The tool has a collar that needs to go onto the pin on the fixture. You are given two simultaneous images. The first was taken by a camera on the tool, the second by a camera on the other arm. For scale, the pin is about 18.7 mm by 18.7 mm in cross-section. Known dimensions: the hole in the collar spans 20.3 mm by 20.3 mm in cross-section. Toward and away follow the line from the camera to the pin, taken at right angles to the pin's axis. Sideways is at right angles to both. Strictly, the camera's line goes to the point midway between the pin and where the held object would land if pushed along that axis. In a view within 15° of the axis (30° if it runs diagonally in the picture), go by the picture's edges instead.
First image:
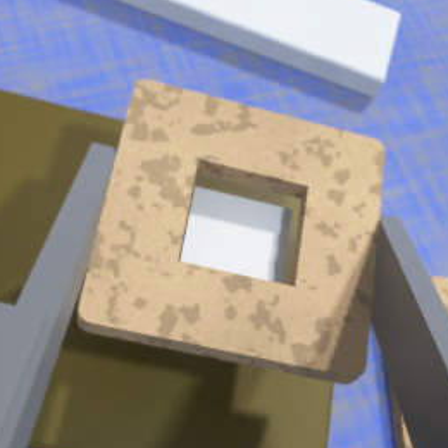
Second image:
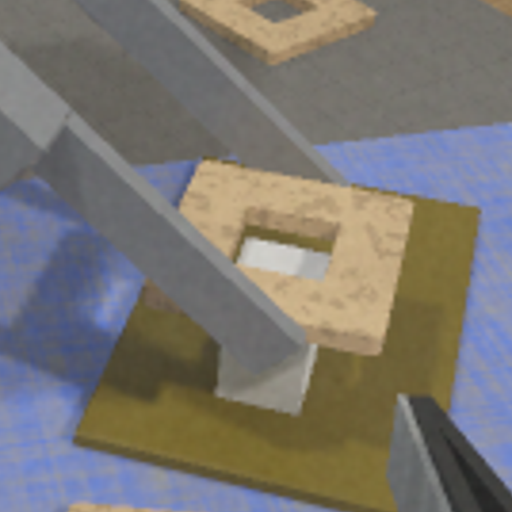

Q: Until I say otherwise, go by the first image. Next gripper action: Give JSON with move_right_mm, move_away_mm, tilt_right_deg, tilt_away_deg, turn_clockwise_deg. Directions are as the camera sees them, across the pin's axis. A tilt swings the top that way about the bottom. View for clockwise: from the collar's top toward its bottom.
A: {"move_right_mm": 0.0, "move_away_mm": -0.1, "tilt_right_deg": 0, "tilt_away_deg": 0, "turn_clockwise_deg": 0}
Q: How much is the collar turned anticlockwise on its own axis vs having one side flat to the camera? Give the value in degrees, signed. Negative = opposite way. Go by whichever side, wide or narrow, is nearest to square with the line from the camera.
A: 14
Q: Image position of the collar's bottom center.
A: (240, 233)
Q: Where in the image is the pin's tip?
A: (236, 241)
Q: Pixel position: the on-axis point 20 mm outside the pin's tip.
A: (261, 188)
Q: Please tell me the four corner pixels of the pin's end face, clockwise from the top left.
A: (195, 186), (292, 209), (279, 299), (177, 276)
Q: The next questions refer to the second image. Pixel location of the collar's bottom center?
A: (281, 260)
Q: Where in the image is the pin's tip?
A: (279, 271)
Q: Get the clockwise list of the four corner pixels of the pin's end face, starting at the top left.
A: (246, 237), (331, 254), (315, 308), (226, 289)
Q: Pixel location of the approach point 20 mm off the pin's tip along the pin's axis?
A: (289, 195)
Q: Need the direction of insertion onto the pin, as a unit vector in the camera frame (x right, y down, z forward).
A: [-0.02, 0.78, 0.62]
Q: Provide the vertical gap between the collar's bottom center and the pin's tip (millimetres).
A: 3.1 mm
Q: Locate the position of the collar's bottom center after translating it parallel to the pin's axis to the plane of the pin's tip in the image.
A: (280, 271)
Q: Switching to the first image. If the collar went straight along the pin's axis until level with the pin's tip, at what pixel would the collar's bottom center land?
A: (236, 241)
